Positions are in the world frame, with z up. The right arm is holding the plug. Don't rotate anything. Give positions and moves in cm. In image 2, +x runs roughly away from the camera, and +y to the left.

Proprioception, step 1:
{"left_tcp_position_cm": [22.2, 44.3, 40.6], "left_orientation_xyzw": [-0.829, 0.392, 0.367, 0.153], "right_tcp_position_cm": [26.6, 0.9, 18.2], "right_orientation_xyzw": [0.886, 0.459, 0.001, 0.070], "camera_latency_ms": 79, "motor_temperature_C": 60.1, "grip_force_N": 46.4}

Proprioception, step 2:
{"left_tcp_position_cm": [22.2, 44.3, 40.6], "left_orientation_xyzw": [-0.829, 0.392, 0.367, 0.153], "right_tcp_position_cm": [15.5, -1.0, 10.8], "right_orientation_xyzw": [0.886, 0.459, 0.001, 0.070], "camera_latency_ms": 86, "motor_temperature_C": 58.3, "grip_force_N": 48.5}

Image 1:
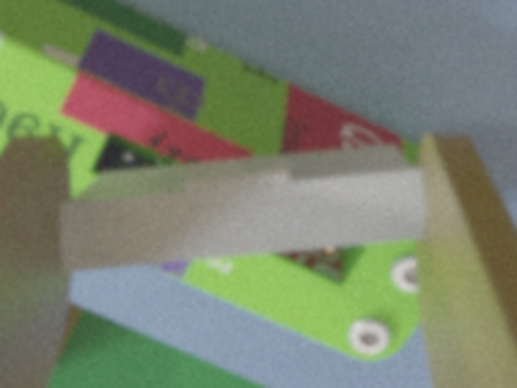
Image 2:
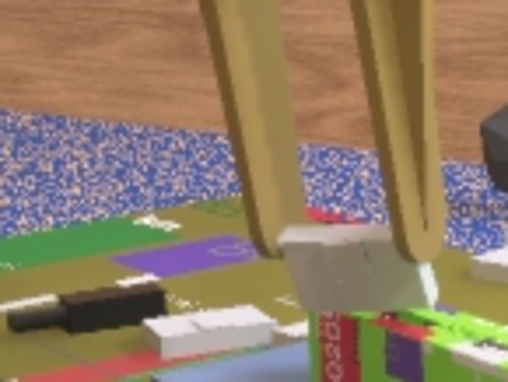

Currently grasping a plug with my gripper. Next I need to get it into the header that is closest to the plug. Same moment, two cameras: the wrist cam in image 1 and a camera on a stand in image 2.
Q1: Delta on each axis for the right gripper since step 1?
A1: [-11.1, -1.9, -7.4]
